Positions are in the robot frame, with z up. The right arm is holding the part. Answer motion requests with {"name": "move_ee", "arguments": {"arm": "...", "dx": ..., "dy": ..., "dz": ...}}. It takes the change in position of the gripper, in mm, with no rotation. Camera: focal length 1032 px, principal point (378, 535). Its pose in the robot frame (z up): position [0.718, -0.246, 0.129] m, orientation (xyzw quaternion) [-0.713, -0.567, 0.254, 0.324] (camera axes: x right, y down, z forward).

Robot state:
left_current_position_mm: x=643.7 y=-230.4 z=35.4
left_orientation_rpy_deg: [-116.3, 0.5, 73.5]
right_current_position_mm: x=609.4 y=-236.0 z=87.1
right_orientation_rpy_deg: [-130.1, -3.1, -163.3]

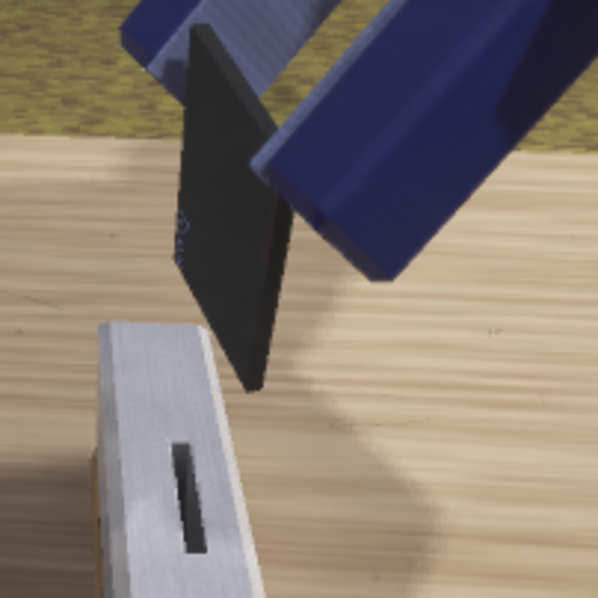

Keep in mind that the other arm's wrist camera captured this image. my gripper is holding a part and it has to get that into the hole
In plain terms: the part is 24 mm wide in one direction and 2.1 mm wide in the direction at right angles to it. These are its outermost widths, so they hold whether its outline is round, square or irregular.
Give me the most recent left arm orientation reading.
[-116.3, 0.5, 73.5]

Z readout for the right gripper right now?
87.1

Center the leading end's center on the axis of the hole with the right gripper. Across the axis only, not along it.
{"name": "move_ee", "arguments": {"arm": "right", "dx": 2.3, "dy": -2.1, "dz": 0.4}}

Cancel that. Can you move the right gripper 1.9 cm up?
{"name": "move_ee", "arguments": {"arm": "right", "dx": 0.0, "dy": 0.0, "dz": 19.0}}
